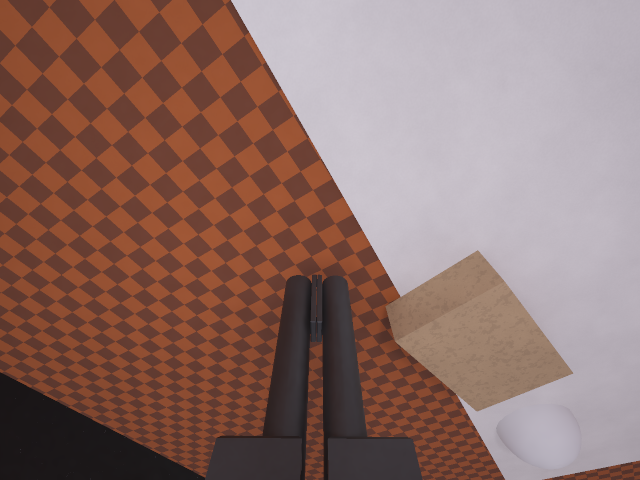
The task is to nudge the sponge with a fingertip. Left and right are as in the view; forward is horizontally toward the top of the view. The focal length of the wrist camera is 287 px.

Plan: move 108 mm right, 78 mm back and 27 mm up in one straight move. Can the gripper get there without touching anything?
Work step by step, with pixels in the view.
Path of the gripper's tip: (316, 283) to (504, 418)
Height above the table: 20 mm to 47 mm
Nothing is in the way.
Answer: Yes.

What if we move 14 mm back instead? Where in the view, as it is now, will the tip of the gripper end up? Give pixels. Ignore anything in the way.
(317, 303)
